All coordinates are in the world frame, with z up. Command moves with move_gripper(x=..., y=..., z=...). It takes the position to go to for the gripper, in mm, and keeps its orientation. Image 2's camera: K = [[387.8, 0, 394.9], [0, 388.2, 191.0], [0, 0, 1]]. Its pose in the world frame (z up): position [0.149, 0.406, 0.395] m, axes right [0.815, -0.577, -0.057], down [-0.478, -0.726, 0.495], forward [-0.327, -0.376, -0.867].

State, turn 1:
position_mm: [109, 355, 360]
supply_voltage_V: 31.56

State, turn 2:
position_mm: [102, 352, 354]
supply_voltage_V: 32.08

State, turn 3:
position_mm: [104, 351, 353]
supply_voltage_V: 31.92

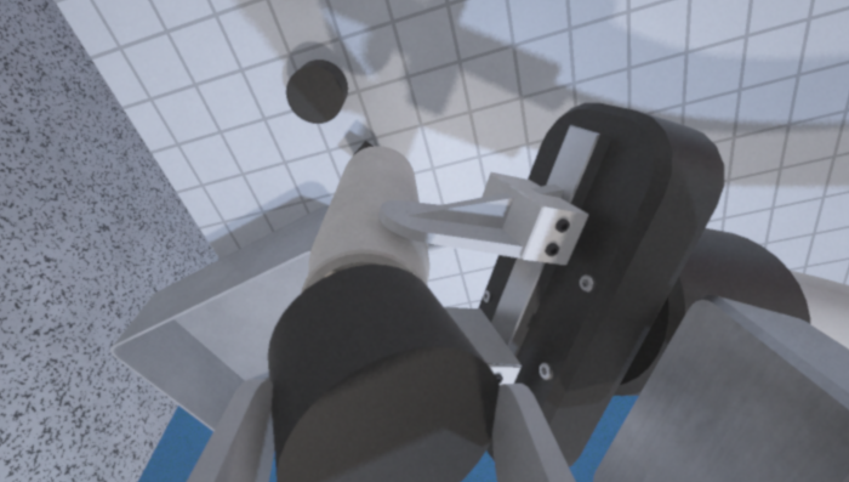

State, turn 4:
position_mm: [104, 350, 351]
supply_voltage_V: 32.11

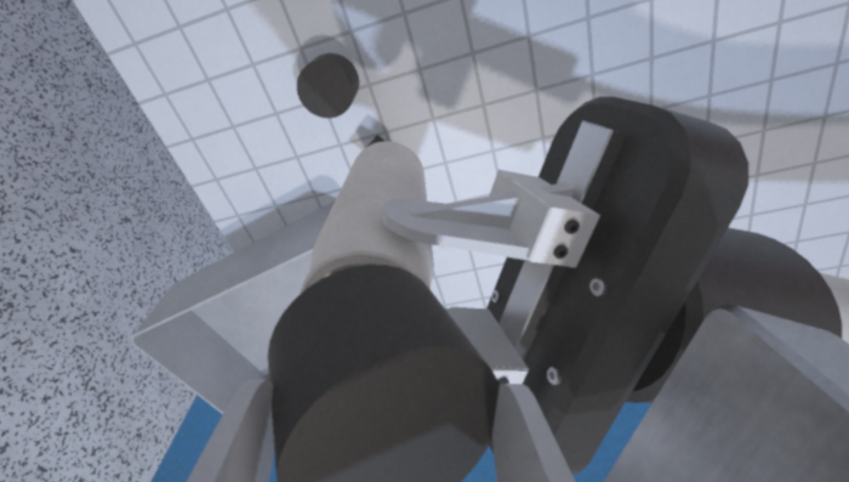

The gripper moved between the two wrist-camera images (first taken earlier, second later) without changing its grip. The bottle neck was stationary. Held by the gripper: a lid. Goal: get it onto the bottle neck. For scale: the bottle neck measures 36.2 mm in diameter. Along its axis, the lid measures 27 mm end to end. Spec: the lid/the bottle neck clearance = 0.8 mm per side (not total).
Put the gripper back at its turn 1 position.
move_gripper(x=109, y=355, z=360)
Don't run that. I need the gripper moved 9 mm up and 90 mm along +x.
move_gripper(x=194, y=350, z=360)
